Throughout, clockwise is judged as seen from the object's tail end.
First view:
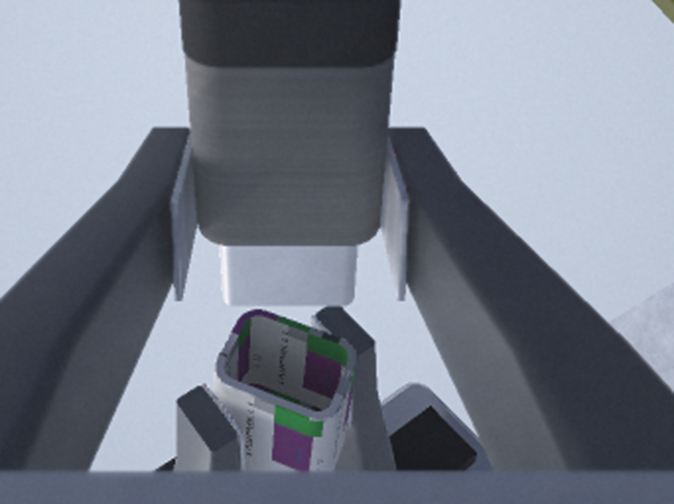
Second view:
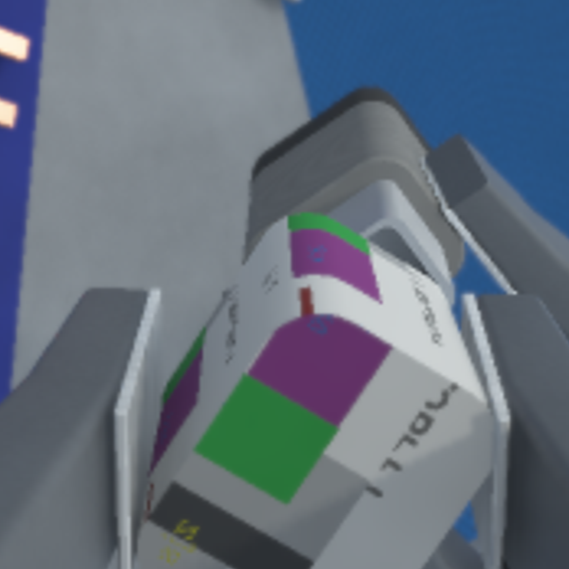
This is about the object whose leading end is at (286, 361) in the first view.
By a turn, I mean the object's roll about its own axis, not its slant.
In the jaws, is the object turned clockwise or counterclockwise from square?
clockwise

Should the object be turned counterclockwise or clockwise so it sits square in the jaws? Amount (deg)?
counterclockwise, 31.8 degrees
